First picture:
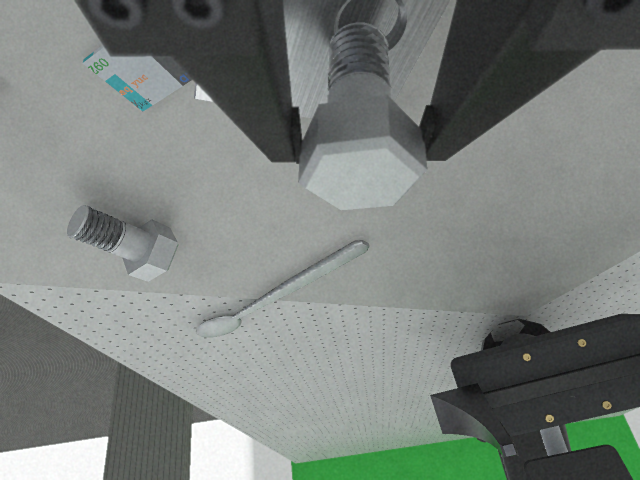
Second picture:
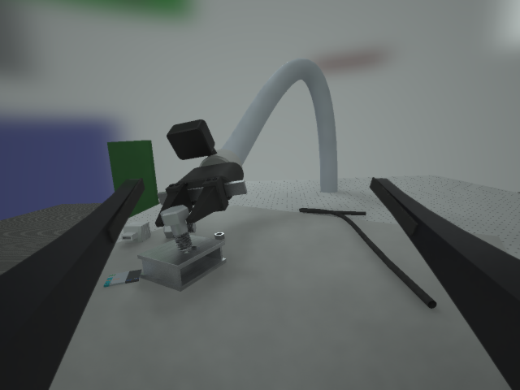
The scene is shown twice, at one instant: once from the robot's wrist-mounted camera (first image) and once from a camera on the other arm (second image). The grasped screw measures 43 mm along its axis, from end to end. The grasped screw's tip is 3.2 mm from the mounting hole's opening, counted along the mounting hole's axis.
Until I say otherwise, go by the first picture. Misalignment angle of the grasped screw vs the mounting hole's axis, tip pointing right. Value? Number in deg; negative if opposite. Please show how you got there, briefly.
Tip at (358, 47)
30 mm back along its center line: (360, 135)
If it were straight, that would be at (379, 125)
The difference has a component of 22.0 px left
At about 4.4 px/mm, that's 22.0 / 4.4 = 5.0 mm
Its tail end leans asin(5.0 / 30) = 10° that way, so its tip points right
Final answer: 10

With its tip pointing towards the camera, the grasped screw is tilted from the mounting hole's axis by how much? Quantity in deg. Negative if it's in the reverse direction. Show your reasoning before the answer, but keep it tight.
Tip at (358, 47)
30 mm back along its center line: (360, 135)
If it were straight, that would be at (379, 125)
The difference has a component of 4.4 px away from the camera
At about 3.12 px/mm, that's 4.4 / 3.12 = 1.4 mm
Its tail end leans asin(1.4 / 30) = 3° that way, so its tip points towards the camera
Final answer: 3

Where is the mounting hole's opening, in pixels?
(370, 26)

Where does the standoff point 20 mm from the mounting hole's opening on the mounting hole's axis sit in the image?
(385, 74)

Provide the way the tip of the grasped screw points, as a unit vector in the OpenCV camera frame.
[0.02, -0.89, 0.45]

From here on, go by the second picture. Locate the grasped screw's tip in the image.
(185, 247)

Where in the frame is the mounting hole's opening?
(190, 249)

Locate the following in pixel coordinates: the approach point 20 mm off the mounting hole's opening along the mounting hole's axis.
(188, 231)

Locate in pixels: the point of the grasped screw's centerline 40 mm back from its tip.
(174, 212)

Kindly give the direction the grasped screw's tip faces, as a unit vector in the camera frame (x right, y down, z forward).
[0.21, 0.95, 0.25]

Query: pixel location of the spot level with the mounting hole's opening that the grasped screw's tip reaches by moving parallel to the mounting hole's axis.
(185, 250)

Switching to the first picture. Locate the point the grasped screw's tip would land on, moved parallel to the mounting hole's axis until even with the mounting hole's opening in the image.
(356, 40)
